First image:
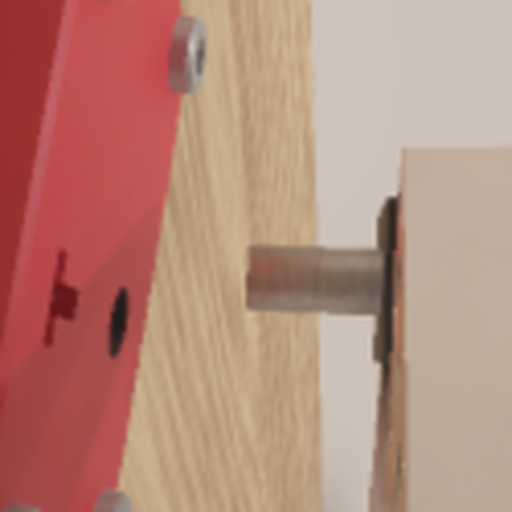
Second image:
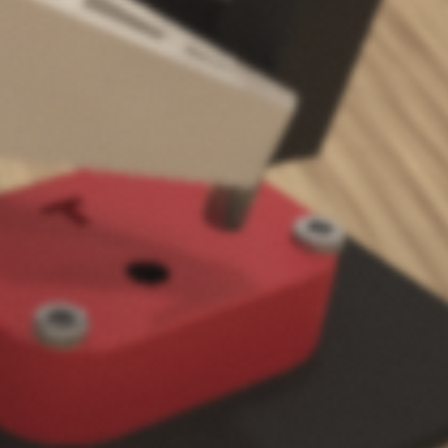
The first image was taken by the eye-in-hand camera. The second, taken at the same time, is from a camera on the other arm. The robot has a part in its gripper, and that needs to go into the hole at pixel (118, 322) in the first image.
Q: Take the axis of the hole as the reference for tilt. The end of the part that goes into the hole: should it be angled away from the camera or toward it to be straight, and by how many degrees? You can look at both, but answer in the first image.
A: Away from the camera, 6.9°
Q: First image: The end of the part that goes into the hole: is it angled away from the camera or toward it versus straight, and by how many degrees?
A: Toward the camera, 6.9°
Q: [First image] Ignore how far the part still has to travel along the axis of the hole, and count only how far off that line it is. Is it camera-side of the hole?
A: No.
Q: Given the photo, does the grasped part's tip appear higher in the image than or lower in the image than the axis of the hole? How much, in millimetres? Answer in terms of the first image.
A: 5.2 mm higher
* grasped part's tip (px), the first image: [247, 277]
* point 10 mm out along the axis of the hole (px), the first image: [240, 340]
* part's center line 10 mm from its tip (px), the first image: [366, 282]
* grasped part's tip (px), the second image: [222, 220]
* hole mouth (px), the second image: [148, 272]
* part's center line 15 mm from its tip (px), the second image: [262, 111]
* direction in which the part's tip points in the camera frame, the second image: [-0.17, 0.73, 0.66]
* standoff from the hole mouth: 9.0 mm
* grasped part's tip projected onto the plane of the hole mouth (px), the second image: [211, 282]
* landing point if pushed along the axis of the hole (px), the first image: [144, 263]
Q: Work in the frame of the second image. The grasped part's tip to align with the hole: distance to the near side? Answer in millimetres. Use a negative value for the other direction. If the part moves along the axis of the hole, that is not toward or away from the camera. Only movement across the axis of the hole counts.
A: 0.0
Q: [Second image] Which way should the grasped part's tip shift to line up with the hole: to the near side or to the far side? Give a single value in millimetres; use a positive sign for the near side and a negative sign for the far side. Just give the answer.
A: 0.0
